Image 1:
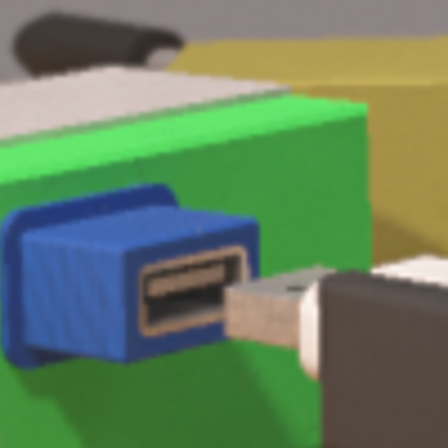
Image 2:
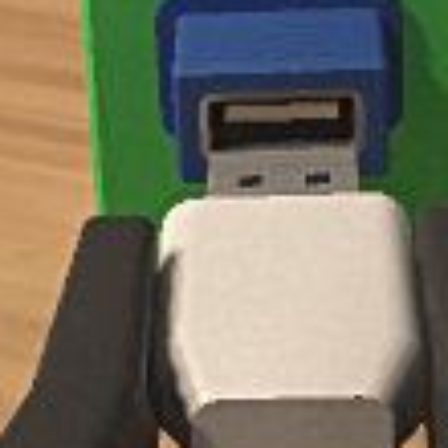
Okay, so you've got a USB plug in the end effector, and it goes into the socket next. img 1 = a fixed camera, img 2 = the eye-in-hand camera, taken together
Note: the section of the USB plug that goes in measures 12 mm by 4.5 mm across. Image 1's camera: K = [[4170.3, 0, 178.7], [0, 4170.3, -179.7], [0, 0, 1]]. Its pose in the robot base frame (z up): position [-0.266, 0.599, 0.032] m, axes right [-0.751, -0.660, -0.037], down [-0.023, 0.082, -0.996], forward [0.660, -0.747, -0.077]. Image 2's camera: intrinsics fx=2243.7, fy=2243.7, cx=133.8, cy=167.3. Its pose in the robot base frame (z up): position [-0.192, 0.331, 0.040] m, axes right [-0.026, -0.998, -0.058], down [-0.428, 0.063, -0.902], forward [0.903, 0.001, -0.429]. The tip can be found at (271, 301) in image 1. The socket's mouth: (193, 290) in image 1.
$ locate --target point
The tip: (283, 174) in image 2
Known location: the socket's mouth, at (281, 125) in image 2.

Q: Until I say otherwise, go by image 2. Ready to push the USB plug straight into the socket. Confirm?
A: Yes. It's lined up and straight, so push it straight in.
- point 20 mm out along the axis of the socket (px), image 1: (354, 315)
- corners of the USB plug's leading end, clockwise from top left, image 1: (223, 287), (316, 266), (318, 315), (224, 337)
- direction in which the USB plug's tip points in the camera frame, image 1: [-0.70, -0.04, 0.71]
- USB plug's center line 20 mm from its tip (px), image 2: (287, 293)
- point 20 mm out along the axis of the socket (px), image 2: (285, 232)
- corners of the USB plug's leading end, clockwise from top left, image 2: (209, 151), (356, 146), (357, 196), (211, 200)
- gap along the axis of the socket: 10 mm
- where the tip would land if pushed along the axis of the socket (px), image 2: (281, 124)
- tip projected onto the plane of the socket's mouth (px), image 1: (193, 289)
